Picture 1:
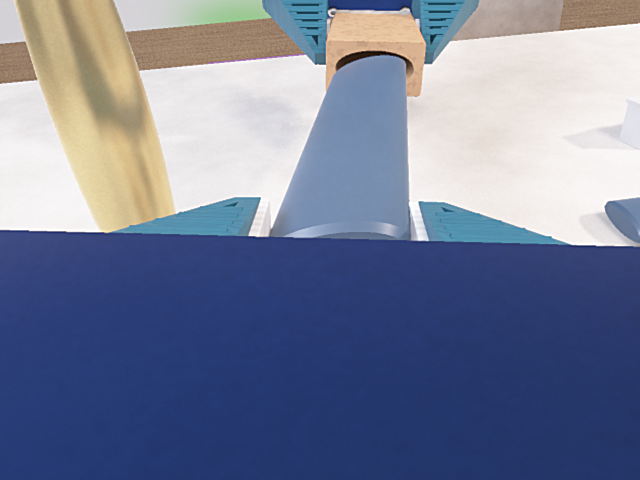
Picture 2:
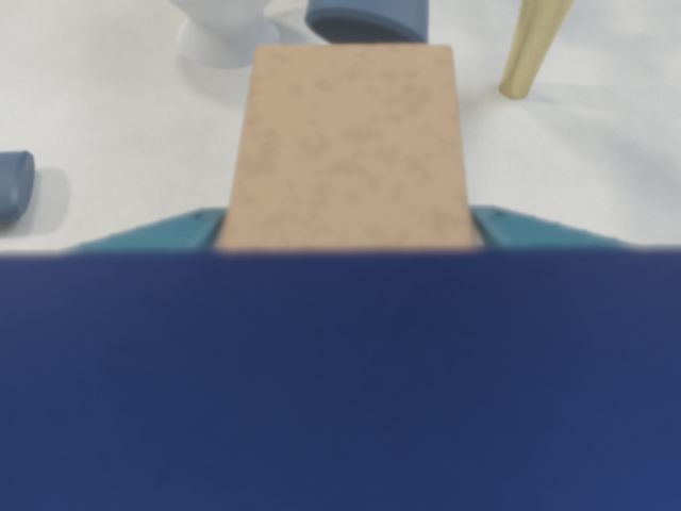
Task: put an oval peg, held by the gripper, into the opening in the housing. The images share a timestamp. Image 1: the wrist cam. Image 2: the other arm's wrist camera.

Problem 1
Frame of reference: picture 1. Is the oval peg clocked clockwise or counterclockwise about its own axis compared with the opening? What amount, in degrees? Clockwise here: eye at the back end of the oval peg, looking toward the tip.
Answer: counterclockwise, 15 degrees
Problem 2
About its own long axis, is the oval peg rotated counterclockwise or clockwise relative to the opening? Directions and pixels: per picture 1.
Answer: counterclockwise
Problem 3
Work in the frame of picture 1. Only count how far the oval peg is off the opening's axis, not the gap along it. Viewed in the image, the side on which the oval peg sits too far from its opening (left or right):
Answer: Left
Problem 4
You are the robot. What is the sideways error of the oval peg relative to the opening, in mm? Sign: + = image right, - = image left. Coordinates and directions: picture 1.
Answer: -2 mm
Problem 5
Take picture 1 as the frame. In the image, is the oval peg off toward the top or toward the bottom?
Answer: Top
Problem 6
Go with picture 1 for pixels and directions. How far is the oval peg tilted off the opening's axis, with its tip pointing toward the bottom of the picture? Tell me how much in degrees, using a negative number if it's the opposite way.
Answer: -1
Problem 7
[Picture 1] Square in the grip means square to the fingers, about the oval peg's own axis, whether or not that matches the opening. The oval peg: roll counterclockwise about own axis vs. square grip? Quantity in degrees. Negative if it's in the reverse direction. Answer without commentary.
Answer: 15
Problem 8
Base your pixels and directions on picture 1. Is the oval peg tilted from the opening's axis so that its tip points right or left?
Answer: right
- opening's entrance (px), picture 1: (374, 68)
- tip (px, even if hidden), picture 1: (368, 72)
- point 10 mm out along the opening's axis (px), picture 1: (374, 76)
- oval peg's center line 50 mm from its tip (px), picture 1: (358, 124)
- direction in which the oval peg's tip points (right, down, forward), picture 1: [0.12, -0.53, 0.84]
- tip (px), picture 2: (366, 39)
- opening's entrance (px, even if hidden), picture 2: (354, 86)
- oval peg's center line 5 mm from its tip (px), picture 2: (368, 23)
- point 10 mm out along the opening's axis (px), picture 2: (355, 50)
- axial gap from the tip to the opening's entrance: 11 mm
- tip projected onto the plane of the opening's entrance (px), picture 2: (366, 79)
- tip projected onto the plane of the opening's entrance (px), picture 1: (368, 63)
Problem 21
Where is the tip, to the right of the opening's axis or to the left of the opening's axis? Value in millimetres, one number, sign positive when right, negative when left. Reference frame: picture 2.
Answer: 2
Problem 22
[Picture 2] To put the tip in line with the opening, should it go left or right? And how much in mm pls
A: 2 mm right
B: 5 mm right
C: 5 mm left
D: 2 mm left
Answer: D
